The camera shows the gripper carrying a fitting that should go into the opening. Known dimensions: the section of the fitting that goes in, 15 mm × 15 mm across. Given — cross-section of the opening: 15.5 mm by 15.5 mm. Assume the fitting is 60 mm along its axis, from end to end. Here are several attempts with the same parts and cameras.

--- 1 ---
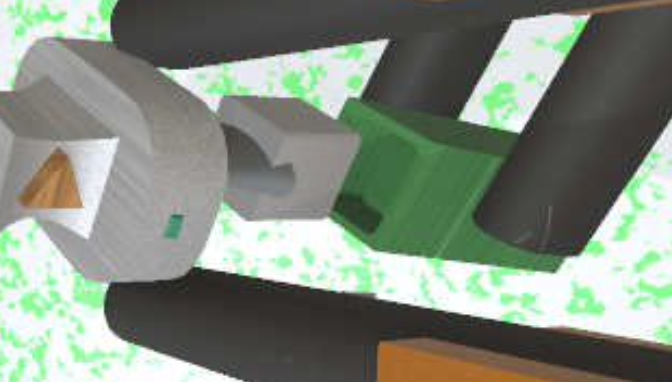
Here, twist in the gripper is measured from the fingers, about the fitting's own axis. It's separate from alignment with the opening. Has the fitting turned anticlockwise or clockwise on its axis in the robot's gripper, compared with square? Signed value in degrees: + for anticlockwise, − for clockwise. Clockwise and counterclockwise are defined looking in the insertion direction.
-27
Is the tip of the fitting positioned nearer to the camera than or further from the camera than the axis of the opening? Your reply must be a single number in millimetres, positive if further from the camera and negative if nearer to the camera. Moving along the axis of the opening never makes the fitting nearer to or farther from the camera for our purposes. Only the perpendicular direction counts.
2.4
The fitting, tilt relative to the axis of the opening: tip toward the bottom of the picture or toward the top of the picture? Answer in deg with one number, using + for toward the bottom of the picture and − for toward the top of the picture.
-7
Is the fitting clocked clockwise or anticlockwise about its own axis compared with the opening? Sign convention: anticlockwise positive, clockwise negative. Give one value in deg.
-1
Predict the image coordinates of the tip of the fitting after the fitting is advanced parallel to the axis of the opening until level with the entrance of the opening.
[350, 164]

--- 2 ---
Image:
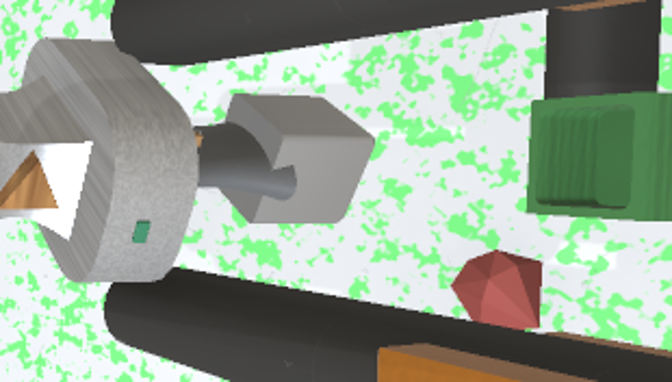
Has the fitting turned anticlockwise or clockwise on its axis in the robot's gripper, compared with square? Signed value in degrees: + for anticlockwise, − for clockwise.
-29
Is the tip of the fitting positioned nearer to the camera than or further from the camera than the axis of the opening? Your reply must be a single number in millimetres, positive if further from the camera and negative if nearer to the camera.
8.3
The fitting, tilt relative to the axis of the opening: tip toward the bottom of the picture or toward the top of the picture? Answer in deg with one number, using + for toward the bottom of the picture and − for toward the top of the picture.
0
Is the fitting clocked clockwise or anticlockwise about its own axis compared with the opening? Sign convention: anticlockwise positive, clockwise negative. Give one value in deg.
-29
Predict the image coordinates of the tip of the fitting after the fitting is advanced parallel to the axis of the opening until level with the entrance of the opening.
[533, 162]

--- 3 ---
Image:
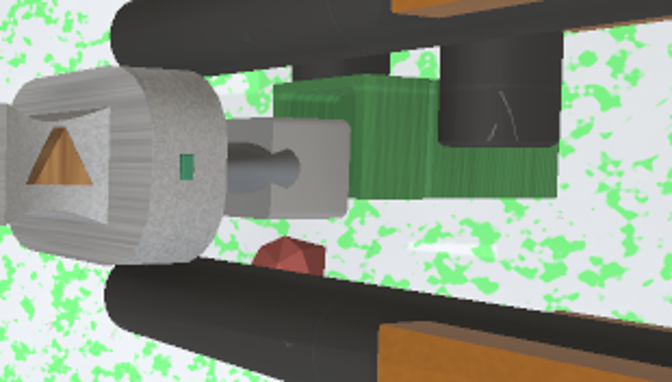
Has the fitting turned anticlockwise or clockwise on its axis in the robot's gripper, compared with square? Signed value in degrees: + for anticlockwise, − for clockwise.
0
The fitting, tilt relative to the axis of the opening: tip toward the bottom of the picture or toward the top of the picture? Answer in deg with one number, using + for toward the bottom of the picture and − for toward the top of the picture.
0
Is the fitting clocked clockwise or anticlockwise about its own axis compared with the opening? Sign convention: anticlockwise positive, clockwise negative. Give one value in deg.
0
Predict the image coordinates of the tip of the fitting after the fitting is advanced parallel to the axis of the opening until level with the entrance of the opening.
[313, 168]

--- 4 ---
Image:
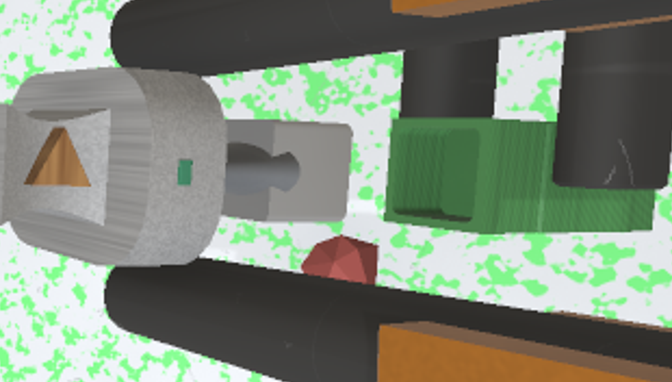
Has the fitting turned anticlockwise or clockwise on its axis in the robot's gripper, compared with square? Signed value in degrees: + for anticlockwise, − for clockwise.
-3
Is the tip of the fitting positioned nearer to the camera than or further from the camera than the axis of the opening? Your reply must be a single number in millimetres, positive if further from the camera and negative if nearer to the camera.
0.0
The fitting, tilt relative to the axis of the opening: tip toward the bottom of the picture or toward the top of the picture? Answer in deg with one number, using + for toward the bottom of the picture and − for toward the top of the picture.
0
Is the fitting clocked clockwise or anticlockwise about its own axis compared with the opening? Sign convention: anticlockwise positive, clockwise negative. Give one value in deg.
0
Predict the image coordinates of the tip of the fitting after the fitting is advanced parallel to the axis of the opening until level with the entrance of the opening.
[434, 173]

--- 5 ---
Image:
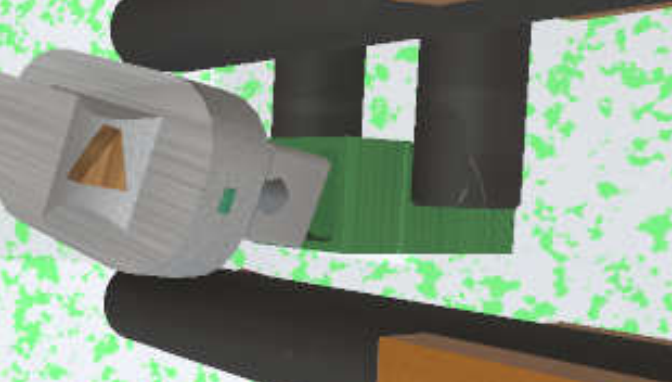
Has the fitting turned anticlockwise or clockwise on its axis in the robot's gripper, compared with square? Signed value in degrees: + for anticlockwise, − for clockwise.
-15
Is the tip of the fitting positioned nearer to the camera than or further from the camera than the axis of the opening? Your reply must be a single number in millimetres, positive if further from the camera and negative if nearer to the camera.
0.1
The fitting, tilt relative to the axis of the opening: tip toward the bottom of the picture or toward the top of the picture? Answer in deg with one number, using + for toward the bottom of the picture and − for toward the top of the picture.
5
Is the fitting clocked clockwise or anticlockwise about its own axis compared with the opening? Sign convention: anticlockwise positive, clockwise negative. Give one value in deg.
-14
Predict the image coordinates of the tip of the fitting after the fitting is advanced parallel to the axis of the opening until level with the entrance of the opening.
[296, 192]

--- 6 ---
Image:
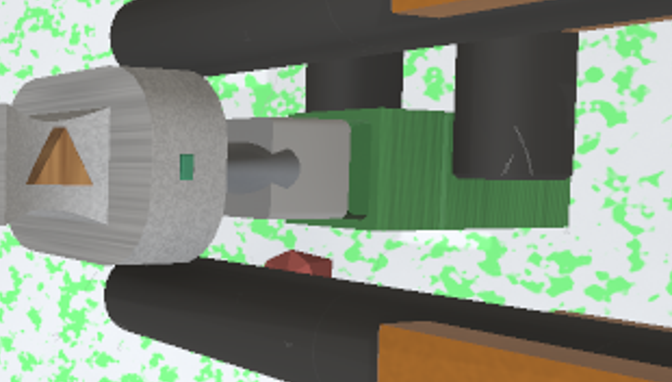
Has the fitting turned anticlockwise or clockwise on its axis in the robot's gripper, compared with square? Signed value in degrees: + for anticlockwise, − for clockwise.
0
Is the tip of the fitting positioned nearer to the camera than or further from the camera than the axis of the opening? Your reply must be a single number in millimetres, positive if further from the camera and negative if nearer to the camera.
0.0
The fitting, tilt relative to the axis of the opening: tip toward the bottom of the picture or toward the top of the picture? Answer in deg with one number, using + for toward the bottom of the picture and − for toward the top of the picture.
0
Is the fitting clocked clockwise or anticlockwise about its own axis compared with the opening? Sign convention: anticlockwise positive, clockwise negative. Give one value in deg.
0
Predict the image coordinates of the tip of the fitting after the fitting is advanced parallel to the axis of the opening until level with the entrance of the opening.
[329, 169]

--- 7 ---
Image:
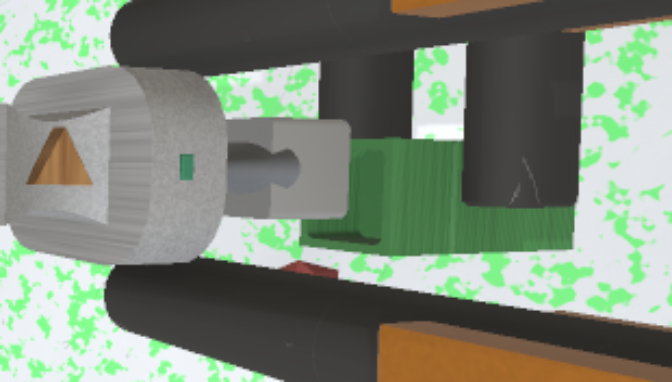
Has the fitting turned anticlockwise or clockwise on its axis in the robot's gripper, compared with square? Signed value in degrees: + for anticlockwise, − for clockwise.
0
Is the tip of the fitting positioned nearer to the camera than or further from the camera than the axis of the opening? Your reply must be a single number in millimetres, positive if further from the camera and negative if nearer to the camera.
-3.1
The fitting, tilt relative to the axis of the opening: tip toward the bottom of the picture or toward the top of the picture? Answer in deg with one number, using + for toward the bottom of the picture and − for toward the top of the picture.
0
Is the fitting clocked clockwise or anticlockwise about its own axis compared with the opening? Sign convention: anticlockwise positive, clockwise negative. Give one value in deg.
0
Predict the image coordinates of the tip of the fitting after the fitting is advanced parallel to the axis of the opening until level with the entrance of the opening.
[359, 169]

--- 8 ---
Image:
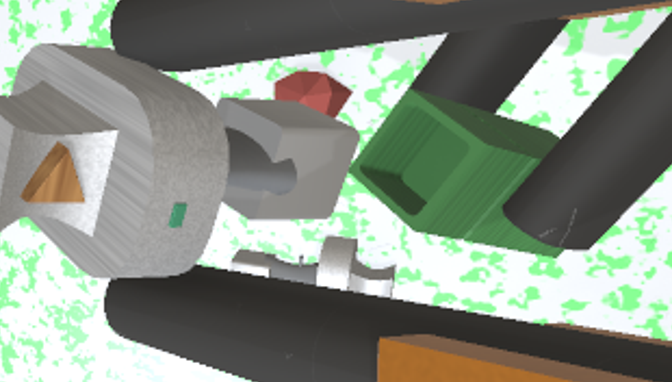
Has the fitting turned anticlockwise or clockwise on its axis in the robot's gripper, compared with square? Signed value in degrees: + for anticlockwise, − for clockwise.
-22
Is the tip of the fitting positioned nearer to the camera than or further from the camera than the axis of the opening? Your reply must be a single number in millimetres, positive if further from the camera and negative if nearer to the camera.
-4.9
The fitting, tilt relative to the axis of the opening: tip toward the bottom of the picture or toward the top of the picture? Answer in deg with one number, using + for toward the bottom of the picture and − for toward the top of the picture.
-9
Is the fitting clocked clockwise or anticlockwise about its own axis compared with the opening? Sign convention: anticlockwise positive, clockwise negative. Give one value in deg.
13
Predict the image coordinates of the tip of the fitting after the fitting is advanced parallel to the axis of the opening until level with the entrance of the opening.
[429, 185]
